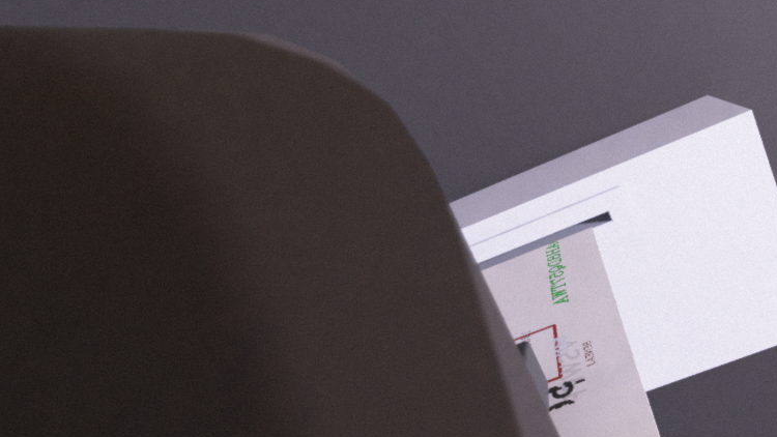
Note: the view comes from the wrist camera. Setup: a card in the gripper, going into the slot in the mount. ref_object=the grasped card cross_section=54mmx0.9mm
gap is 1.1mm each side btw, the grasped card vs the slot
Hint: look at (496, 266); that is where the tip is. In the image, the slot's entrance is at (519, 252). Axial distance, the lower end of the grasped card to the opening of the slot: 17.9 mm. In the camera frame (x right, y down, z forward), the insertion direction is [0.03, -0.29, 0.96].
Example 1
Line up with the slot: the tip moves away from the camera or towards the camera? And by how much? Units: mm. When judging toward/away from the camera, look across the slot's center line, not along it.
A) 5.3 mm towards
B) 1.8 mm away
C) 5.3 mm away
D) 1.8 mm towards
B

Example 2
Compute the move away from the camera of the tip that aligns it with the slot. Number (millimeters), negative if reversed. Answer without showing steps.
1.8

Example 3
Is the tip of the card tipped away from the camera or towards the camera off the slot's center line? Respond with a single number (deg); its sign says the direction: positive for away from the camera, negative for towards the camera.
-6

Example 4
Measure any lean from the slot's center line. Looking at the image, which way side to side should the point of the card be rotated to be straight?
Right

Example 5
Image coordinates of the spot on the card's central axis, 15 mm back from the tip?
(495, 293)

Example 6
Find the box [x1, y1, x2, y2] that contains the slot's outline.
[431, 211, 611, 291]

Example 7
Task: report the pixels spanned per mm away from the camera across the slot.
3.2

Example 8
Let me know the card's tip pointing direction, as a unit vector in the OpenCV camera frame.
[-0.01, -0.38, 0.92]

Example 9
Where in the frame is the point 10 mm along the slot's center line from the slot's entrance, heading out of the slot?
(519, 264)

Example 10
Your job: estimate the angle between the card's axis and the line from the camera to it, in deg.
26°

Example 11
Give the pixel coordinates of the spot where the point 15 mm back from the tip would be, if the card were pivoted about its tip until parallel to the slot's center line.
(493, 287)

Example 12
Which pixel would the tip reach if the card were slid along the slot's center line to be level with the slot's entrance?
(500, 244)
